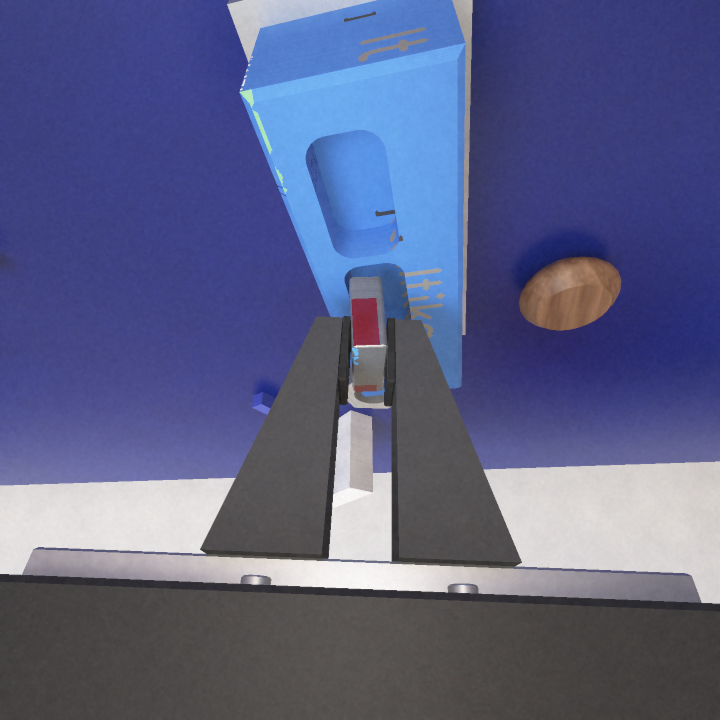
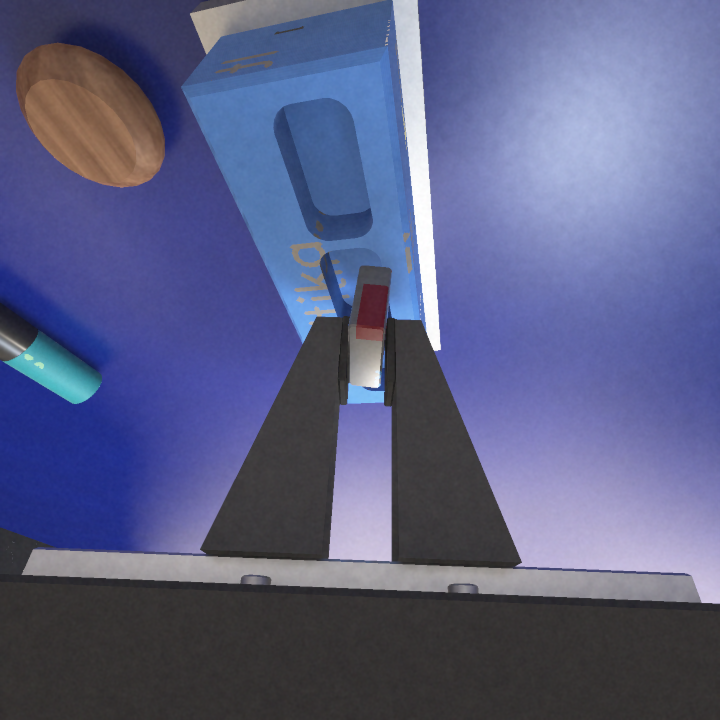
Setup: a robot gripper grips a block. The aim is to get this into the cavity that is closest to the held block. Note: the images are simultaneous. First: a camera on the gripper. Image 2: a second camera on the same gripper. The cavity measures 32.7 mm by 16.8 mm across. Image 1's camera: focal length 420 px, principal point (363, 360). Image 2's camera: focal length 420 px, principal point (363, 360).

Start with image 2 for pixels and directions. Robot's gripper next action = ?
Tilt the block's back end 3° right and 2° away from the camera, pivoting on its leading end. Twist it 11° counterclockwise, as seen from its back end. Shift the block 4.7 mm left. Then guide it straight in.
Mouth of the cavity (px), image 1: (380, 304)
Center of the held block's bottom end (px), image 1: (364, 304)
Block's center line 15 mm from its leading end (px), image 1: (367, 347)
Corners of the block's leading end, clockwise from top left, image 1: (350, 277), (380, 276), (376, 327), (351, 328)
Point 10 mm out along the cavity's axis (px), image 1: (381, 331)
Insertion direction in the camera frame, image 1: [0.00, -0.84, 0.55]
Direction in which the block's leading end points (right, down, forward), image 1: [-0.05, -0.86, 0.51]
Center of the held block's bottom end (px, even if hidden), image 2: (374, 299)
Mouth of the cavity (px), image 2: (358, 294)
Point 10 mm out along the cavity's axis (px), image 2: (355, 319)
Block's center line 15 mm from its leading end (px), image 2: (368, 337)
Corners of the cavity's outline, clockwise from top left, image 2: (315, 252), (377, 245), (394, 329), (342, 332)
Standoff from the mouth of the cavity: 0.8 mm
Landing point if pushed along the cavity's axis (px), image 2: (374, 297)
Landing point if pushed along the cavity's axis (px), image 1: (364, 302)
